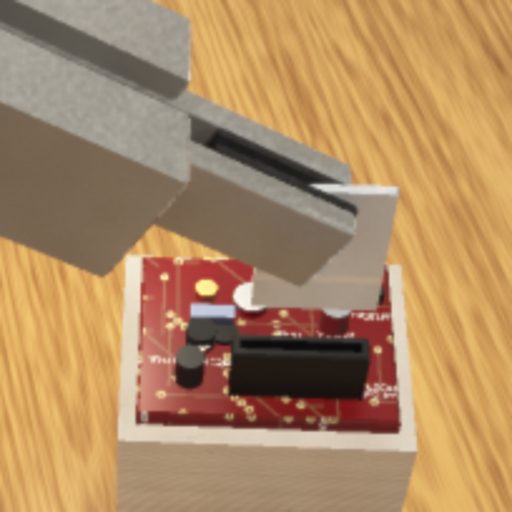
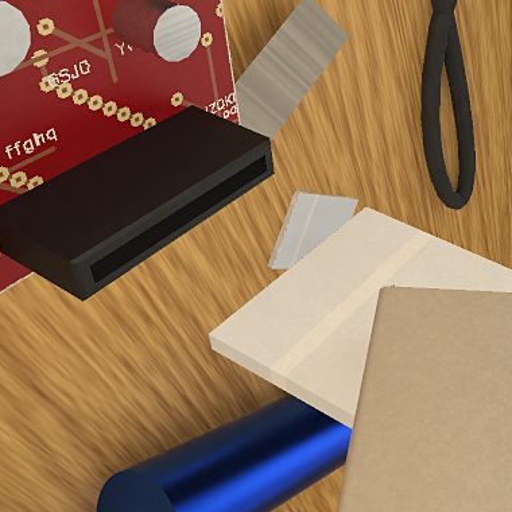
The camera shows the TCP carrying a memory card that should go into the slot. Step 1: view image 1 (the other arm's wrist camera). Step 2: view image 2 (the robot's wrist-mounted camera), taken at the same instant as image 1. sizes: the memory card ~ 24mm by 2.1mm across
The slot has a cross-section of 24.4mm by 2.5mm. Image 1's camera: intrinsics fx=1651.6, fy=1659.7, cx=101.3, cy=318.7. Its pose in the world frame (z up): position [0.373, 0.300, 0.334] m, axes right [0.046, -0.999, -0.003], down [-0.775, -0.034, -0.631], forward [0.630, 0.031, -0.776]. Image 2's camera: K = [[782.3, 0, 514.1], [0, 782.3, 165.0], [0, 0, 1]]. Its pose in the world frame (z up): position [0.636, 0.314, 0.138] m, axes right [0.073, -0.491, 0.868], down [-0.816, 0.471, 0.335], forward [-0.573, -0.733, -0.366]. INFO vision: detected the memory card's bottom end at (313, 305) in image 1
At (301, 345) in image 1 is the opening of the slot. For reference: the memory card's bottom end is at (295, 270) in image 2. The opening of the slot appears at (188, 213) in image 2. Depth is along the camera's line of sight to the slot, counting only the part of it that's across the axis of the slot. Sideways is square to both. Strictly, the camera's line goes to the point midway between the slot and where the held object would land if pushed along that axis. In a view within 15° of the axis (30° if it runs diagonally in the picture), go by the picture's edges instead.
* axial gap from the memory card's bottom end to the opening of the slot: 14.8 mm

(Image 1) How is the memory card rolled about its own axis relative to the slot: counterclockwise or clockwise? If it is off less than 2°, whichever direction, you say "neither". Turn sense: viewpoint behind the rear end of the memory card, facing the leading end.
neither

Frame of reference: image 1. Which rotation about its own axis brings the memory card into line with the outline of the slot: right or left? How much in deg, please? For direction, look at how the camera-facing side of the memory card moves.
0°

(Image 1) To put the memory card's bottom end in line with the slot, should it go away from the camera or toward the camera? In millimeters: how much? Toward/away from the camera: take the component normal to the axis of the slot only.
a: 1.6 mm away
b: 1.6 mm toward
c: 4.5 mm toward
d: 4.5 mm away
a

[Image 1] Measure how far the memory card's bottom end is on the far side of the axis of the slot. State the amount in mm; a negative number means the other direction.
-1.6
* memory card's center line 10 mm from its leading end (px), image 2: (369, 306)
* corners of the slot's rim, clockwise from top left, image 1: (240, 338), (362, 343), (362, 352), (240, 348)
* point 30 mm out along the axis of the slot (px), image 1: (315, 245)
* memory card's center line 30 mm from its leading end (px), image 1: (329, 195)

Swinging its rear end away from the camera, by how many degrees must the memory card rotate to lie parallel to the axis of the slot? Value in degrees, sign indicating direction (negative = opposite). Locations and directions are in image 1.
-1
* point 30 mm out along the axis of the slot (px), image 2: (405, 321)
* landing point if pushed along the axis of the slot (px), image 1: (306, 352)
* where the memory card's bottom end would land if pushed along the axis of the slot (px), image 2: (196, 220)

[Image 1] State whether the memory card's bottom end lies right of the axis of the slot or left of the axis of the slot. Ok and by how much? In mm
right, 1.1 mm

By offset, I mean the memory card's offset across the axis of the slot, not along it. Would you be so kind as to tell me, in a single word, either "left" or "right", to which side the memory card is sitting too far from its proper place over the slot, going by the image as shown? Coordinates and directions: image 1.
right
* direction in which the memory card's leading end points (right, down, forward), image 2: [-0.87, -0.33, 0.37]
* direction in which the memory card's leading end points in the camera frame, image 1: [0.00, 0.64, 0.77]
